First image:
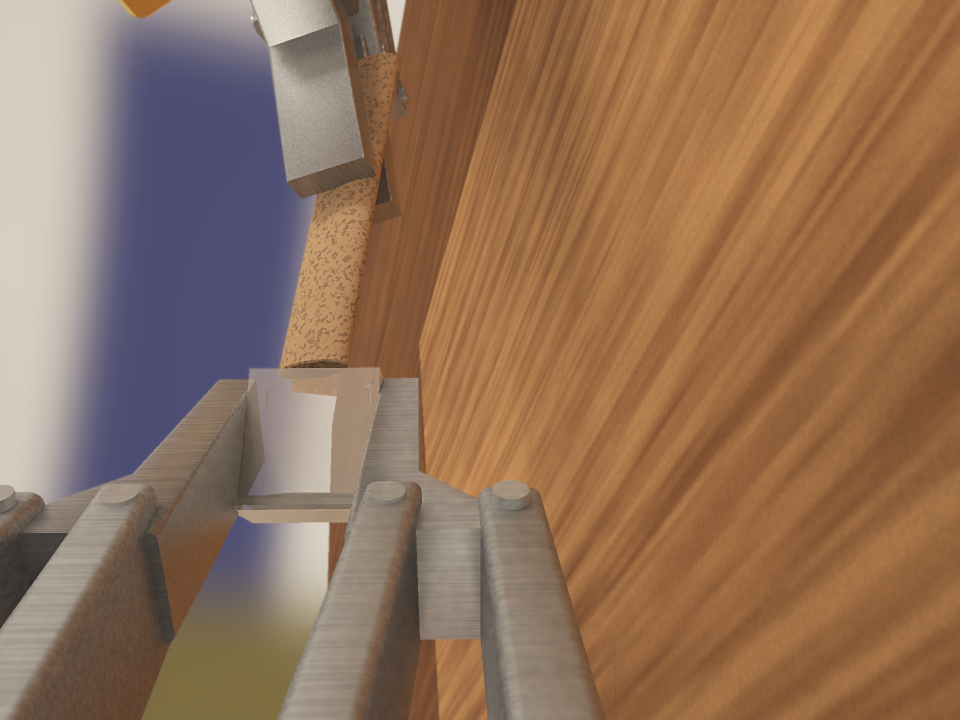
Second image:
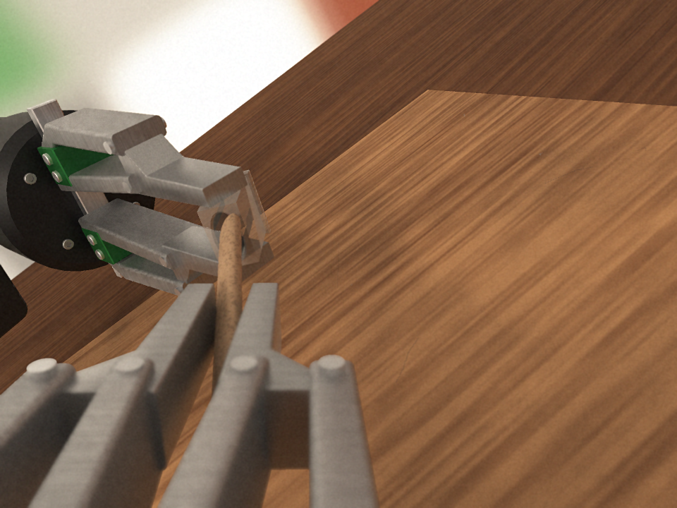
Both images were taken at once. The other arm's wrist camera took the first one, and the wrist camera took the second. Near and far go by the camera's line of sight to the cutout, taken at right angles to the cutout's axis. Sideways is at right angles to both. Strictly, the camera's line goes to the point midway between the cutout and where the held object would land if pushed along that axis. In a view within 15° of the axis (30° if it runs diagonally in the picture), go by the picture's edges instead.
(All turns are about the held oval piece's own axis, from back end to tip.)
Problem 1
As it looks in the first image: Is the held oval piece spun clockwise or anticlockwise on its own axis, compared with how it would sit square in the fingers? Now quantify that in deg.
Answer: anticlockwise, 15°
